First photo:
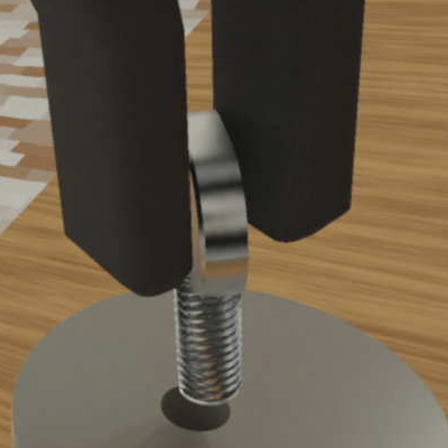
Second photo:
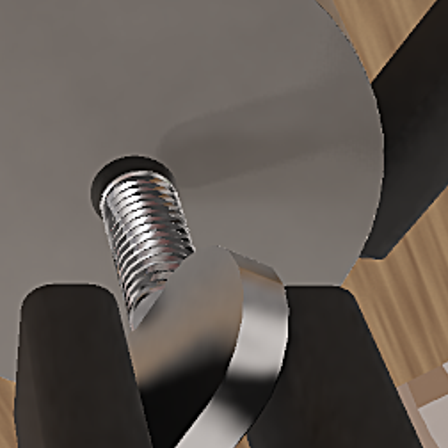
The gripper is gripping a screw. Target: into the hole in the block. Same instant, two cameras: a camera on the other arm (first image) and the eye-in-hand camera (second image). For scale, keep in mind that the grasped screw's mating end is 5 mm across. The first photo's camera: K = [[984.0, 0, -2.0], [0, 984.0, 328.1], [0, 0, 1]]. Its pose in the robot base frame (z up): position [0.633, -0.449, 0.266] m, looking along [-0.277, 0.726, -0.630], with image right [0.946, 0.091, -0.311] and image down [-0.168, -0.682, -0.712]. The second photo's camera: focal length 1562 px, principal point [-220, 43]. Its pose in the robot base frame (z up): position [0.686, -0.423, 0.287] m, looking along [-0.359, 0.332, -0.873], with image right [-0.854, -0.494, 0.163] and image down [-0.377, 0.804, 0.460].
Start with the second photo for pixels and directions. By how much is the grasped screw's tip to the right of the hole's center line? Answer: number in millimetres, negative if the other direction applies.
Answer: 0.2

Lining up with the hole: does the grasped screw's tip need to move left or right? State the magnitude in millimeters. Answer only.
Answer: Left, 0.2 mm

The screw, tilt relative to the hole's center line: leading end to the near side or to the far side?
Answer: Near side

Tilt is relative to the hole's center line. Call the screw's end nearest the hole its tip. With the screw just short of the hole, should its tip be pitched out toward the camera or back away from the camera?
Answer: Back away from the camera

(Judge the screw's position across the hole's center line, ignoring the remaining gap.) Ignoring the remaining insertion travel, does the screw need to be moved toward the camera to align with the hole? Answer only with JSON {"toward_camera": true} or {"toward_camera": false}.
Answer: {"toward_camera": false}

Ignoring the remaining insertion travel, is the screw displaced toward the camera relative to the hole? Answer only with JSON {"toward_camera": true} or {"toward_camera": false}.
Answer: {"toward_camera": true}

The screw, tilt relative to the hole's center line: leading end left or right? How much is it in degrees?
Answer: Left, 5 degrees

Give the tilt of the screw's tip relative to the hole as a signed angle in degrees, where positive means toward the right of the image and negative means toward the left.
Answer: -5°
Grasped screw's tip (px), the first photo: [209, 387]
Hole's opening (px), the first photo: [195, 407]
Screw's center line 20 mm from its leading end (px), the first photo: [203, 161]
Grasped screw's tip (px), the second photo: [138, 200]
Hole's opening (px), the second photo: [134, 194]
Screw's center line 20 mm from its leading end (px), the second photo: [200, 417]
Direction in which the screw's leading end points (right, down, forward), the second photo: [0.03, -0.49, 0.87]
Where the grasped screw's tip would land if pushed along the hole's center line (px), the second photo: [135, 176]
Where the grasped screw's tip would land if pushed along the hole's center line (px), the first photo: [204, 417]
